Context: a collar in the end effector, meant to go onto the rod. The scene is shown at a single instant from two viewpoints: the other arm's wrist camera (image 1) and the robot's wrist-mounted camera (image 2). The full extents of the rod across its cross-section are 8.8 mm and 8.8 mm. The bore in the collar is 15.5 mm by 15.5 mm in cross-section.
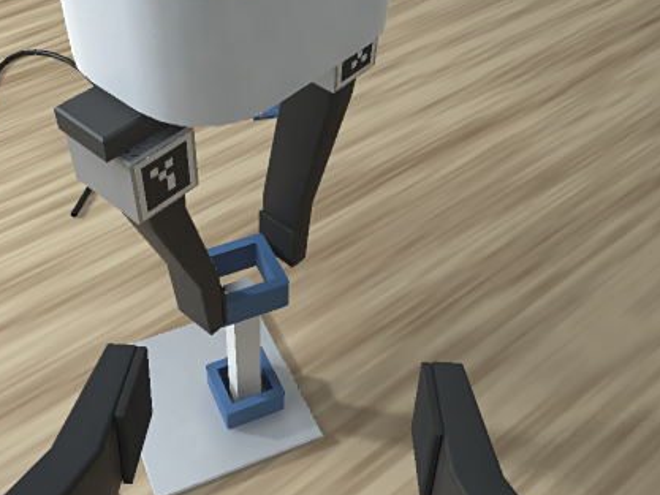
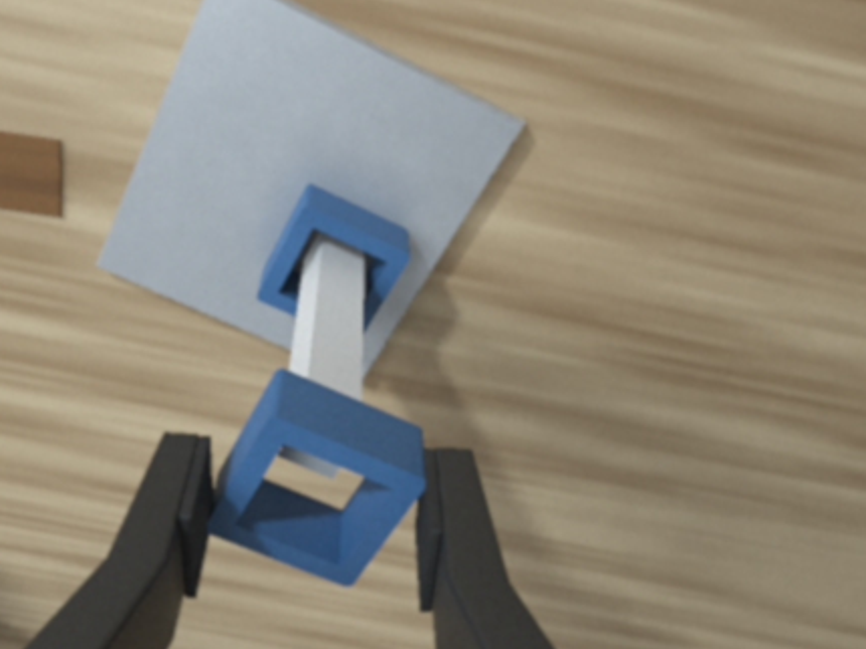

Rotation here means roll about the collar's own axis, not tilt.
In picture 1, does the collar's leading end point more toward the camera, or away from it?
away
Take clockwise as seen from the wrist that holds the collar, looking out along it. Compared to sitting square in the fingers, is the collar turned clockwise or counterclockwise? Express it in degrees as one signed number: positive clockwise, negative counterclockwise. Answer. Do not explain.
24
